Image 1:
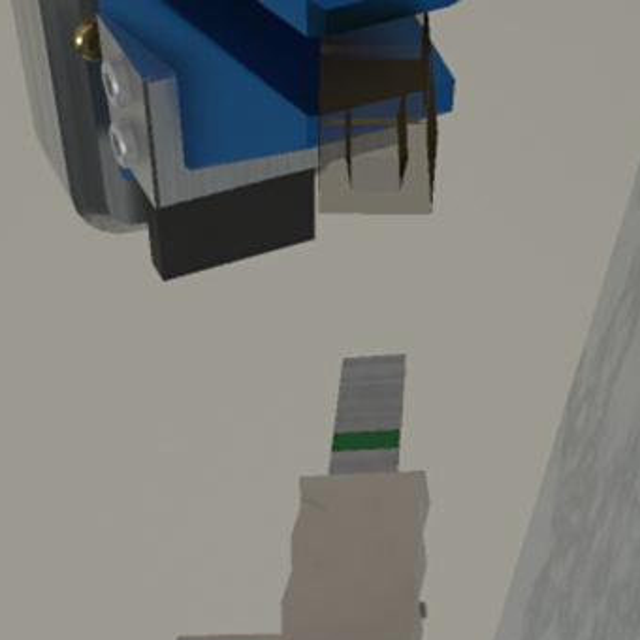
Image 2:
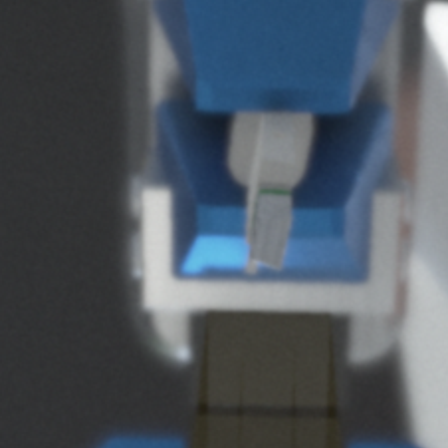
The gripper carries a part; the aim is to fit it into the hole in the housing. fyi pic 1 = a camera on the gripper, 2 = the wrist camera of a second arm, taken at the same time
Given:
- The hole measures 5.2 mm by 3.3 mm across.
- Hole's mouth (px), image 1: (376, 174)
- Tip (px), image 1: (377, 369)
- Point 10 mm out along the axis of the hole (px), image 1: (377, 246)
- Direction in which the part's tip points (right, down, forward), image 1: [0.13, -0.75, 0.65]
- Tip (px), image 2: (270, 242)
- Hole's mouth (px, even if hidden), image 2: (267, 377)
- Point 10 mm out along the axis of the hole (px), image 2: (269, 313)
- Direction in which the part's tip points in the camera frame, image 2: [-0.03, 0.30, -0.95]
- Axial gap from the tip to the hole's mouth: 24.5 mm
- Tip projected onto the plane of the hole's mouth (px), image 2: (267, 380)
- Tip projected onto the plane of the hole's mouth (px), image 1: (373, 174)
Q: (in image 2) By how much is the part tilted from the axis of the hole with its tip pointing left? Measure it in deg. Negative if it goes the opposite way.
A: 0
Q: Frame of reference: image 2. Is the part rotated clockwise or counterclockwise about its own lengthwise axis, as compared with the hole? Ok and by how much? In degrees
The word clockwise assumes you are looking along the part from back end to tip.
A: Counterclockwise, 10°
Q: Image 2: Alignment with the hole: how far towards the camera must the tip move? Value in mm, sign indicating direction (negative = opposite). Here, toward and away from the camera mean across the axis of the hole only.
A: +0.3
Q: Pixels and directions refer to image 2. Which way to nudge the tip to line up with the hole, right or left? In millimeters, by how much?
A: 0.0 mm
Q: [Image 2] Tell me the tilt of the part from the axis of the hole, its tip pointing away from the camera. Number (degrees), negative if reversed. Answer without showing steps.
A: -5
